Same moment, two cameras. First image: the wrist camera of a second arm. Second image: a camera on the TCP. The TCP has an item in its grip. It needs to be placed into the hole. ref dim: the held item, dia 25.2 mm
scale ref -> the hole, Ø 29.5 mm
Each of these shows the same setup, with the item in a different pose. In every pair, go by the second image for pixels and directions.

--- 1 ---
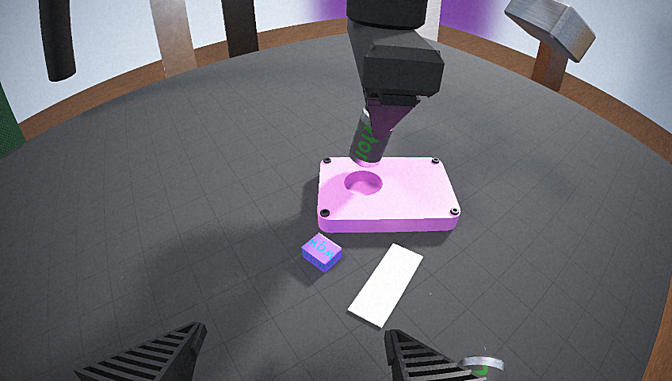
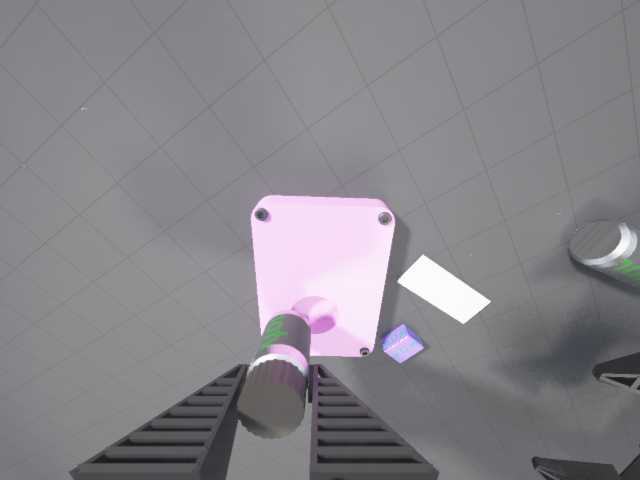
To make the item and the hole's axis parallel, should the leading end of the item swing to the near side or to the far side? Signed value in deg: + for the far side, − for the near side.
-15
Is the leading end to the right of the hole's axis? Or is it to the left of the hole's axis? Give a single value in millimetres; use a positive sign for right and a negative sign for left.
-14.1
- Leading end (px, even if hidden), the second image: (288, 329)

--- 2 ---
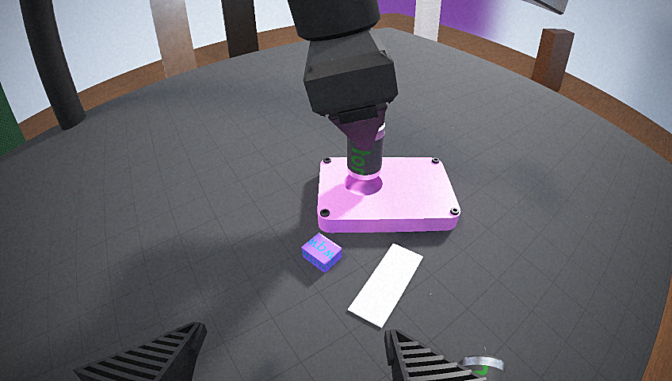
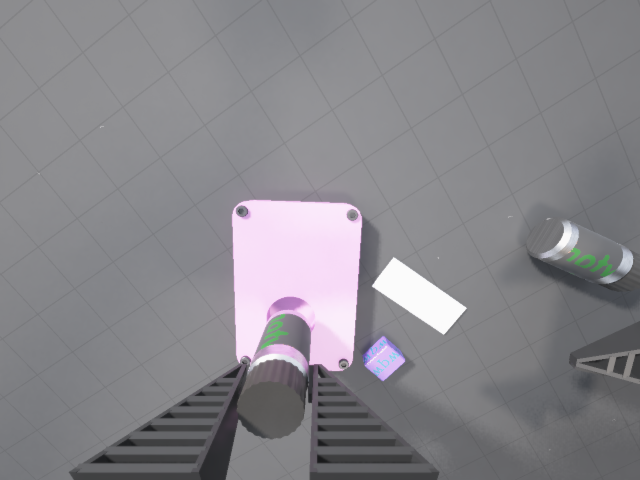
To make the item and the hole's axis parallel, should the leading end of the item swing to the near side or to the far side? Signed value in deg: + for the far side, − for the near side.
0
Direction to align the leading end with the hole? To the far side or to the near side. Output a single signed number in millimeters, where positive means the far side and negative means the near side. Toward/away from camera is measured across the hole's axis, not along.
0.0
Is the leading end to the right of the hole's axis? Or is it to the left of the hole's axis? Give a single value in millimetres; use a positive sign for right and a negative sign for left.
0.0
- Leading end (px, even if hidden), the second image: (288, 329)

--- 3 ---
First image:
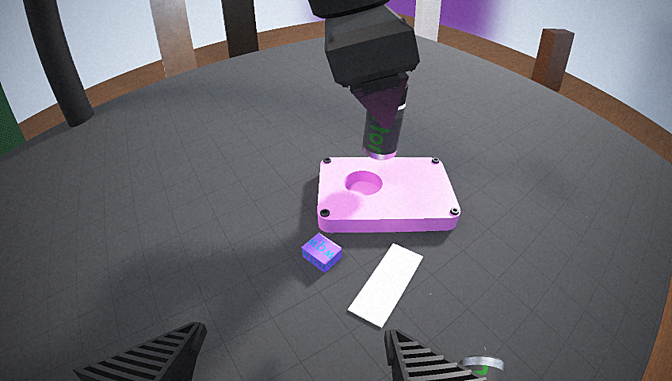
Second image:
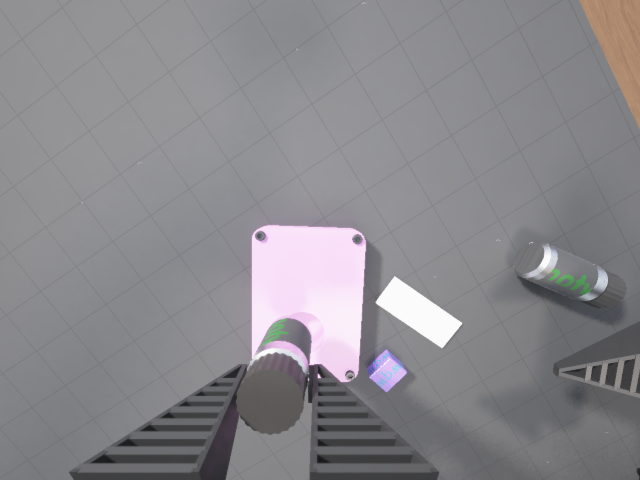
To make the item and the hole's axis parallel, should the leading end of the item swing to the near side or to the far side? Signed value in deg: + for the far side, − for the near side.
-4
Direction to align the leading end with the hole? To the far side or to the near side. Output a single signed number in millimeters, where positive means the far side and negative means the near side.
9.7
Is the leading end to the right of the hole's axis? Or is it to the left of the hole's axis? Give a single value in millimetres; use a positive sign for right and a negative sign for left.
-7.0
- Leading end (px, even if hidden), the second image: (289, 336)

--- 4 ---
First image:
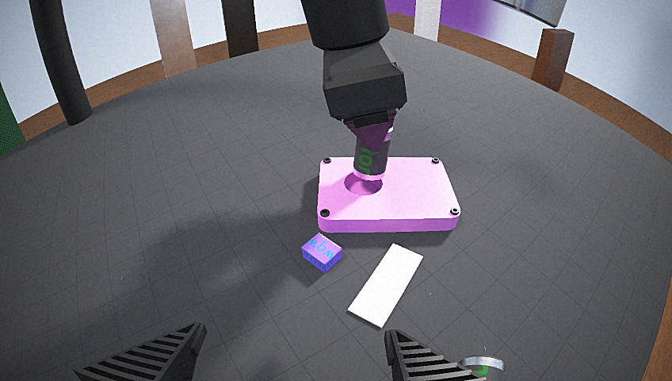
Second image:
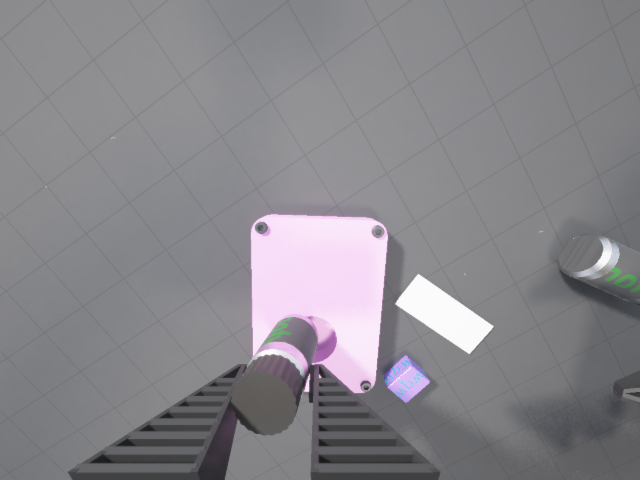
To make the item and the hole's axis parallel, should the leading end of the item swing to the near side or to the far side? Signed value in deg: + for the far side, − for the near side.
-5
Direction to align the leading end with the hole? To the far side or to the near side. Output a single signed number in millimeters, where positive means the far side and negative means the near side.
3.7
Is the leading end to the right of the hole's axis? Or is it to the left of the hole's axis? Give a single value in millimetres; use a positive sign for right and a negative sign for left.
-8.5
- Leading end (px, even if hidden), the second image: (296, 334)

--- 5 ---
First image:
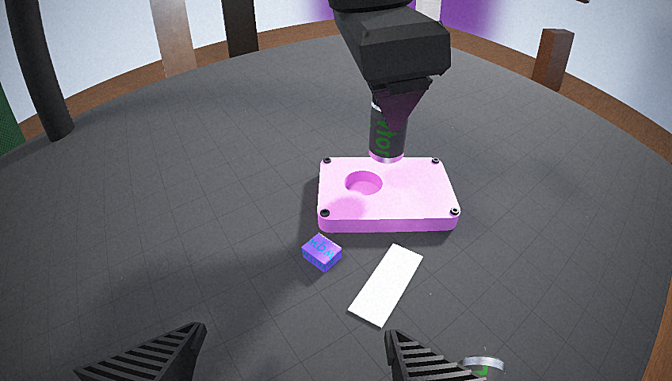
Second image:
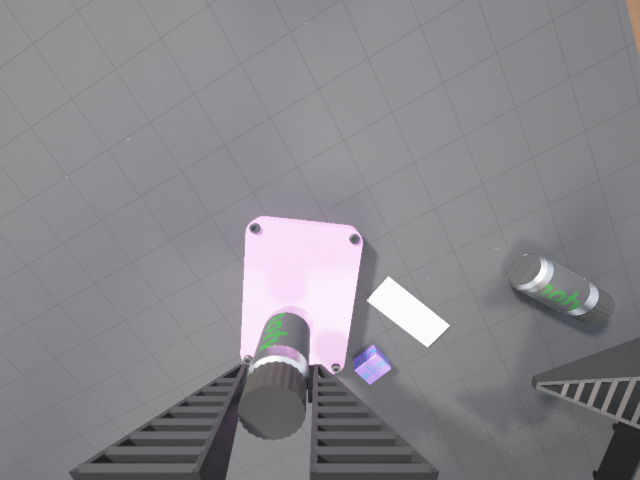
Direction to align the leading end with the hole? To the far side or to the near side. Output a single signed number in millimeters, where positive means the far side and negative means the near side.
15.1
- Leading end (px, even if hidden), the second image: (287, 327)
